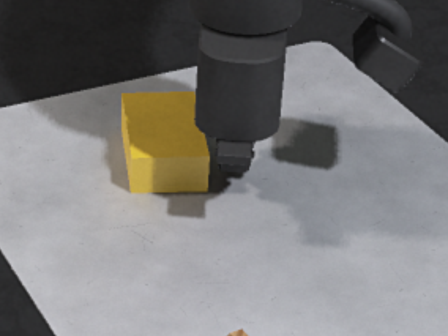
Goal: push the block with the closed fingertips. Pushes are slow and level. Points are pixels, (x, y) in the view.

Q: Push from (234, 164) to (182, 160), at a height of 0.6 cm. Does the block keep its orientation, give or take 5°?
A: No.
